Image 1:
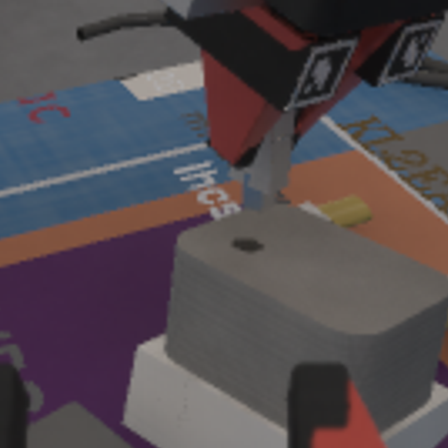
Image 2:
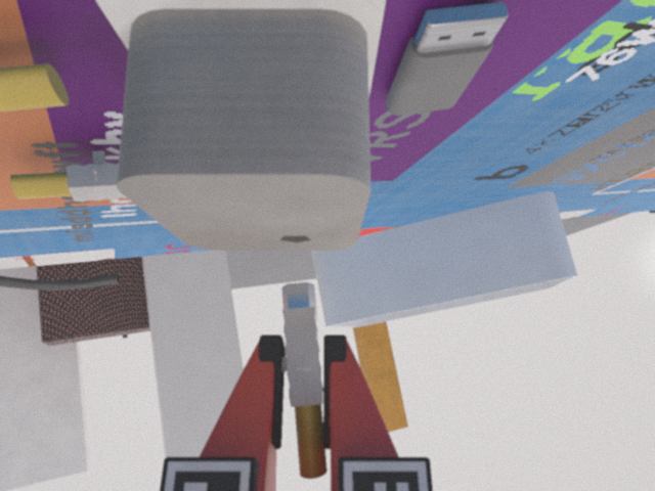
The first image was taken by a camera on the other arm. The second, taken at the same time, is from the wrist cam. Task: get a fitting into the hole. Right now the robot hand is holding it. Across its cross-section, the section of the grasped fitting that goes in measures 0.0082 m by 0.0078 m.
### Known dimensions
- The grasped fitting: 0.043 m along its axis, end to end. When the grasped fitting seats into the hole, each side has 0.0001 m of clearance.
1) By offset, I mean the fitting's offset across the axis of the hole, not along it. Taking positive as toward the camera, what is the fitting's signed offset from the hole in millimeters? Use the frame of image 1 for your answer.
+2 mm

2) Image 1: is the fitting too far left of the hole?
no

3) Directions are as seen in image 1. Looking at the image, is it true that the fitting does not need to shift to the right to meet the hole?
Yes

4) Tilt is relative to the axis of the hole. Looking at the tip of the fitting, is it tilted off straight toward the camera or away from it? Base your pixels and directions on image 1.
Away

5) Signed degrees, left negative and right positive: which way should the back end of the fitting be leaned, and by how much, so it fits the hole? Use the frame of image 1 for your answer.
+3°

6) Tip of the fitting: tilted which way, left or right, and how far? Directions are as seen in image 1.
3° to the right
